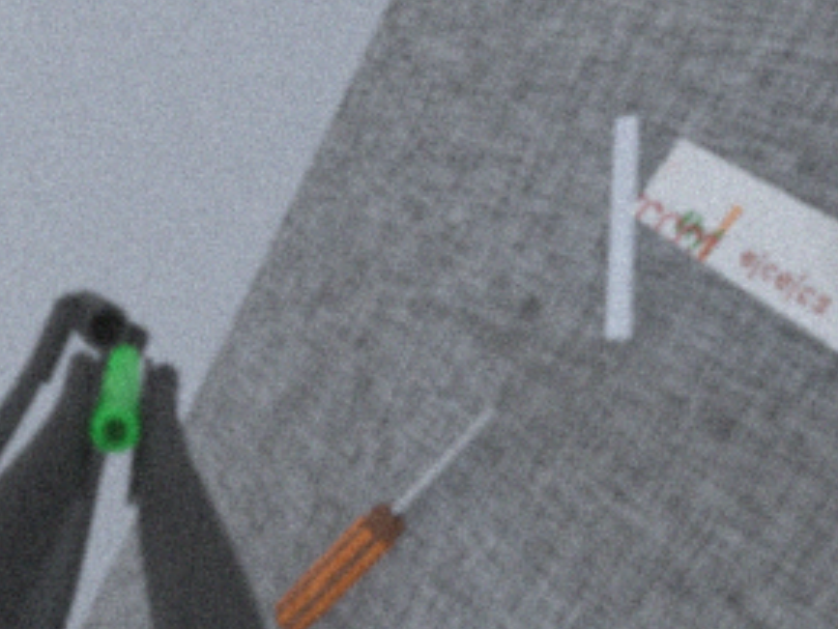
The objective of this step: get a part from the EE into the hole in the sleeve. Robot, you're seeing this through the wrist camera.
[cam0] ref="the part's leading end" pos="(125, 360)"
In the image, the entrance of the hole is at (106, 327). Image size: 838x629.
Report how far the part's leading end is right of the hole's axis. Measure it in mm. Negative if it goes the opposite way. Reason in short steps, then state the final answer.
Tip at (125, 360), hole at (106, 327)
Gap along the axis ≈ 14.6 mm
Pushed straight in, it lands at (117, 353)
Its miss has a component of 11.1 px right
Scale that way ≈ 4.25 px/mm
Offset = 11.1 / 4.25 = 2.6 mm
Answer: 2.6
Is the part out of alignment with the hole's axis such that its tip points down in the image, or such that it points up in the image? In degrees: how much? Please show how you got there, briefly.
Tip at (125, 360)
50 mm back along its center line: (121, 389)
If it were straight, that would be at (161, 393)
The difference has a component of 4.8 px up in the image
At about 5.61 px/mm, that's 4.8 / 5.61 = 0.9 mm
Its back end leans asin(0.9 / 50) = 1° that way, so its tip points down in the image
Answer: 1 degree down
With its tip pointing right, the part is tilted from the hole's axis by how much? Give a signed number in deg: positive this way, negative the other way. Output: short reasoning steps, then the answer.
Tip at (125, 360)
50 mm back along its center line: (121, 389)
If it were straight, that would be at (161, 393)
The difference has a component of 39.9 px left
At about 5.61 px/mm, that's 39.9 / 5.61 = 7.1 mm
Its back end leans asin(7.1 / 50) = 8° that way, so its tip points right
Answer: 8
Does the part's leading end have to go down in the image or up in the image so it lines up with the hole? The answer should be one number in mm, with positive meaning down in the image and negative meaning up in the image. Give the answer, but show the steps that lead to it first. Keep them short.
Tip at (125, 360), hole at (106, 327)
Gap along the axis ≈ 14.6 mm
Pushed straight in, it lands at (117, 353)
Its miss has a component of 25.5 px down in the image
Scale that way ≈ 4.25 px/mm
Offset = 25.5 / 4.25 = 6.0 mm
Answer: -6.0
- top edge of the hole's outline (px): (105, 310)
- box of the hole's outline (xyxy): [88, 310, 123, 345]
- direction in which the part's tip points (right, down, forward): [-0.01, -0.08, 1.00]
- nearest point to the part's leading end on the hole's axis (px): (113, 333)
